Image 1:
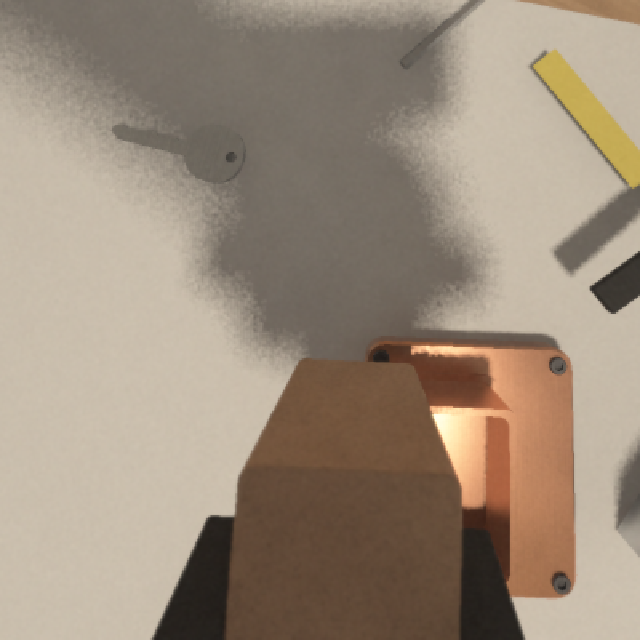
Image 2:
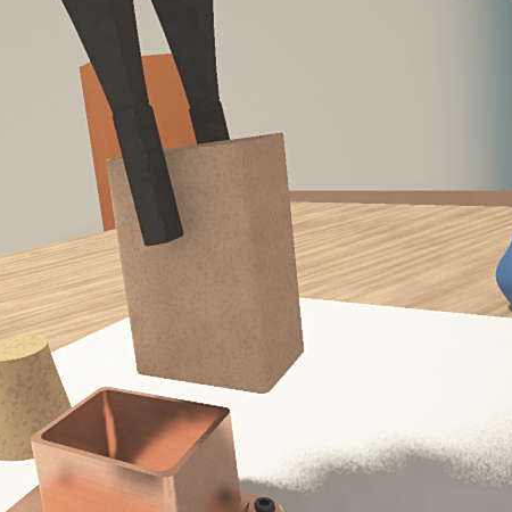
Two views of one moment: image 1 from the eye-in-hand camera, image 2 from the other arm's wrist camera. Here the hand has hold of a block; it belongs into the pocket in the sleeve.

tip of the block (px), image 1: (352, 443)
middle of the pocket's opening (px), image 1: (449, 497)
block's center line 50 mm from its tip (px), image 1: (345, 568)
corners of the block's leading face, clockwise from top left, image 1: (296, 357), (416, 363), (410, 534), (285, 527)
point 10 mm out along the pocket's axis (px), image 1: (456, 517)
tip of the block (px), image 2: (219, 362)
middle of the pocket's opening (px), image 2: (130, 424)
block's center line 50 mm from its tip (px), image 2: (199, 195)
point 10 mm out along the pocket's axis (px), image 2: (125, 390)
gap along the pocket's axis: 0.94 cm
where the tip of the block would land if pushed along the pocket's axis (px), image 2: (223, 391)
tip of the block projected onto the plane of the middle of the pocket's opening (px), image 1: (353, 430)

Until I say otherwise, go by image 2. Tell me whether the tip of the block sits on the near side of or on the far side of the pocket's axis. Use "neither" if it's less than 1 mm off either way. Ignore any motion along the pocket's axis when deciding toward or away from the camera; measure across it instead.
far side

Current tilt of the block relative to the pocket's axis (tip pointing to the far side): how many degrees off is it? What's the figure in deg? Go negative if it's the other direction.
0

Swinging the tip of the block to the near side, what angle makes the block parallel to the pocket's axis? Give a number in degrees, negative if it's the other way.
0

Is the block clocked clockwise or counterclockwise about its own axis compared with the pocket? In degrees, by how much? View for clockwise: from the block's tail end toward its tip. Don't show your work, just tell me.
clockwise, 1°

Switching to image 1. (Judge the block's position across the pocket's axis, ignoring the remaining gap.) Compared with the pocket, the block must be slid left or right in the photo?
Right
